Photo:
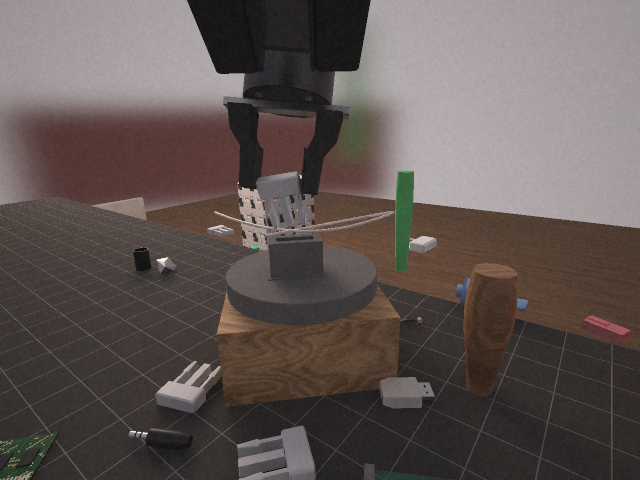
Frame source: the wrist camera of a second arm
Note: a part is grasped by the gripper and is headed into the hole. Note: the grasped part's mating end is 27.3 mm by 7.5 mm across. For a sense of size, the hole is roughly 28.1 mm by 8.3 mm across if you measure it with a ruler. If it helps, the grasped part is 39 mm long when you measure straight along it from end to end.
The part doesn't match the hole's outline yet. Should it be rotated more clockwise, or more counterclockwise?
It should be rotated more counterclockwise.
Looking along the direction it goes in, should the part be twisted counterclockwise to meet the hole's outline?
Yes.
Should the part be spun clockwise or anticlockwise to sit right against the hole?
anticlockwise
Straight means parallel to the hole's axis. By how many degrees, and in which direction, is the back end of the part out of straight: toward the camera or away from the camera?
13°, toward the camera
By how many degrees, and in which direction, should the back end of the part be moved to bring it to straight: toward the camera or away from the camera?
13°, away from the camera
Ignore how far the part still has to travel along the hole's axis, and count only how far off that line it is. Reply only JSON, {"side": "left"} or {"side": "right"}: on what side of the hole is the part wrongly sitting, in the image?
{"side": "left"}
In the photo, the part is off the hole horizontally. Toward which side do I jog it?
The right side
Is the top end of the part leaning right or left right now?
Left
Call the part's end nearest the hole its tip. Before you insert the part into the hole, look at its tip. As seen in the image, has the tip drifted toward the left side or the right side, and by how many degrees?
The right side, 11 degrees
